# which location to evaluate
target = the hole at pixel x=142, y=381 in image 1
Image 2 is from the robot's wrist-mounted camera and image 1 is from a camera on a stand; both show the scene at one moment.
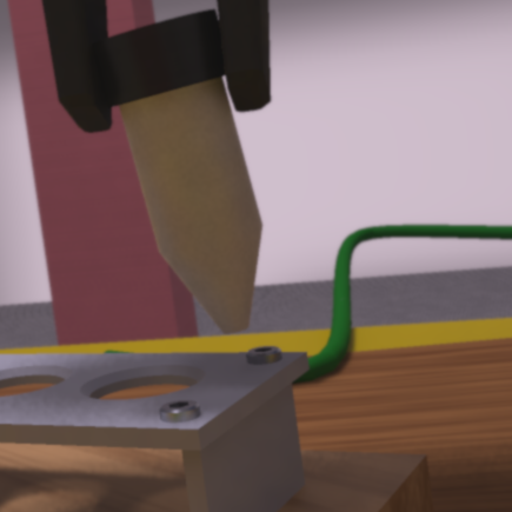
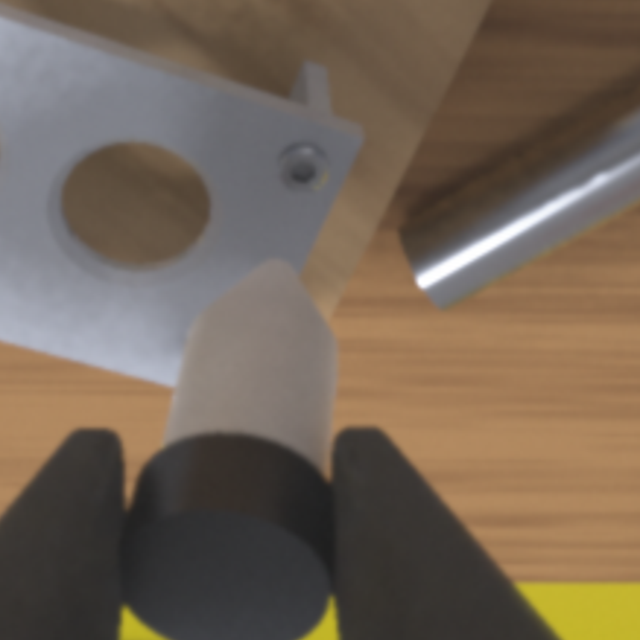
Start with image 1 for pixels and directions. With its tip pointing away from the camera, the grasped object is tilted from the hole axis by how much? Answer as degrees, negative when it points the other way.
-1

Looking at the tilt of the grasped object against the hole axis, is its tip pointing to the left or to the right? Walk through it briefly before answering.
Tip at (236, 329)
50 mm back along its center line: (153, 30)
If it were straight, that would be at (194, 21)
The difference has a component of 41.1 px to the left
At about 6.32 px/mm, that's 41.1 / 6.32 = 6.5 mm
Its tail end leans asin(6.5 / 50) = 7° that way, so its tip points to the right
So: right

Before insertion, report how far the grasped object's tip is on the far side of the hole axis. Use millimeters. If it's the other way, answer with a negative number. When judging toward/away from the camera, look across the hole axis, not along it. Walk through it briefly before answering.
Image 1: tip at (236, 329), hole at (142, 381)
Image 2: tip at (276, 273), hole at (135, 215)
Let g be the gap along the axis, d the offset away from image 1's camera, and s the offset to the right in image 1
s ≈ 16.3 mm
In image 1 it looks 6.2 mm out along the axis: 0.97 g + 0.24 d - 0.01 s = 6.2
In image 2 it looks 5.1 mm out along the axis: 0.55 g - 0.81 d - 0.21 s = 5.1
Solving: g = 7.8 mm, d = -5.2 mm
So: -5.2

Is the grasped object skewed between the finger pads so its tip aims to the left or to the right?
right

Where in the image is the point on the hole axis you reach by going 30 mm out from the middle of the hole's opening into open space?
(117, 204)

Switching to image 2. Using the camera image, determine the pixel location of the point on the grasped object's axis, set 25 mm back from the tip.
(252, 410)

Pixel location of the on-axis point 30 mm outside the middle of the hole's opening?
(123, 373)

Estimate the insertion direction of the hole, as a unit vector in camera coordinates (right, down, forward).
[-0.02, -0.72, 0.69]

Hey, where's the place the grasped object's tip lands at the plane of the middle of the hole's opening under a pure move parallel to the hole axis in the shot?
(274, 236)

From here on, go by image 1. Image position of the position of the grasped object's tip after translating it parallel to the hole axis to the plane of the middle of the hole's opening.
(242, 377)

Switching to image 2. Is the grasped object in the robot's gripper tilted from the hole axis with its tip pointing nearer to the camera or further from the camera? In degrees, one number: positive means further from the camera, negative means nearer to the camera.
0

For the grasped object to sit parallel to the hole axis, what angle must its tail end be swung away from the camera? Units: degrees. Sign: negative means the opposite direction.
0
